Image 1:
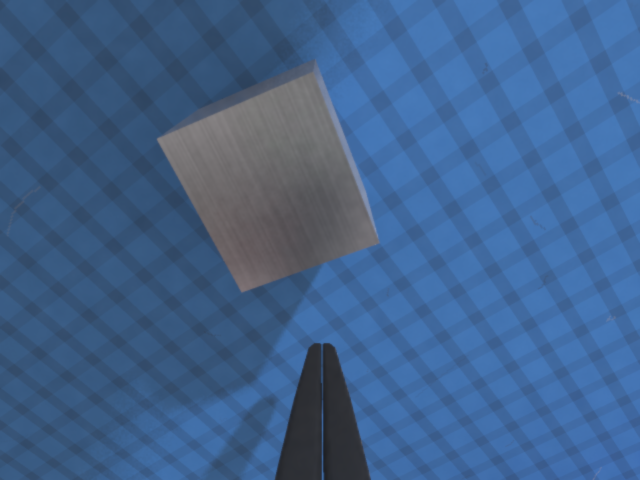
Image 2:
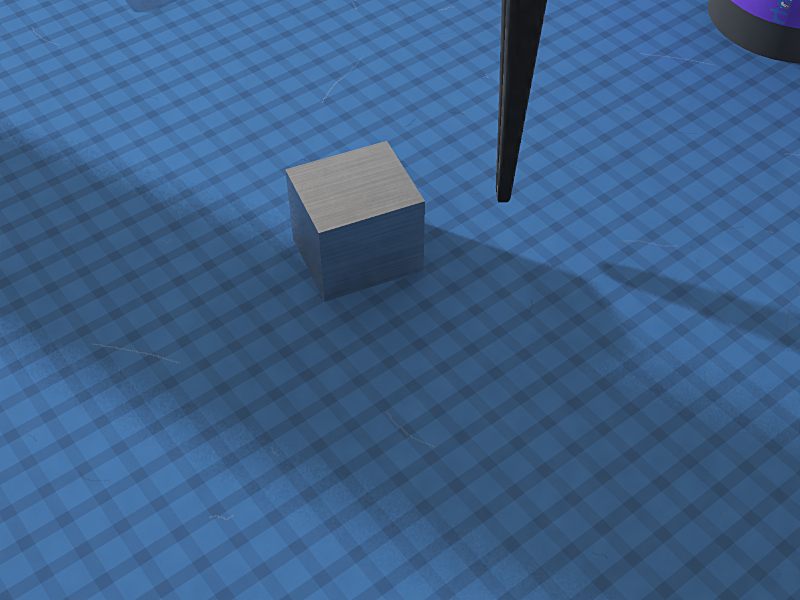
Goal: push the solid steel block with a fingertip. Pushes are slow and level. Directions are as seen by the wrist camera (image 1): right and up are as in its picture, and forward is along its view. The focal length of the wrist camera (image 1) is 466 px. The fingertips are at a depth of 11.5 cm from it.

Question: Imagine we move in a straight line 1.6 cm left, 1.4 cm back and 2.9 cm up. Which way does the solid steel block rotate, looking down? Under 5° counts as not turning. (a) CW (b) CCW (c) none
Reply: a
